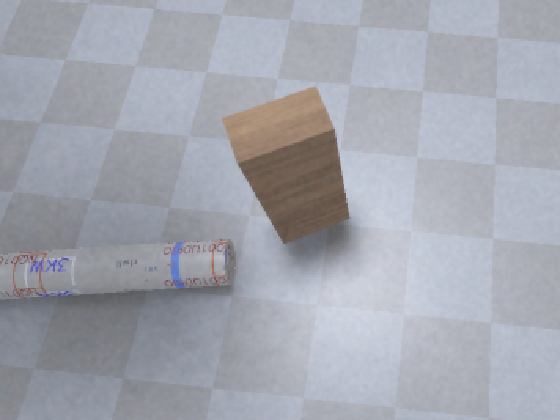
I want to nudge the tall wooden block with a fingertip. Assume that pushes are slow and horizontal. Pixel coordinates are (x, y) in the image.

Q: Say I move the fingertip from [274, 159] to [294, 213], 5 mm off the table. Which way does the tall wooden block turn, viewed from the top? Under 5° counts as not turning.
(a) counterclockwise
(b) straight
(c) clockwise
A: a
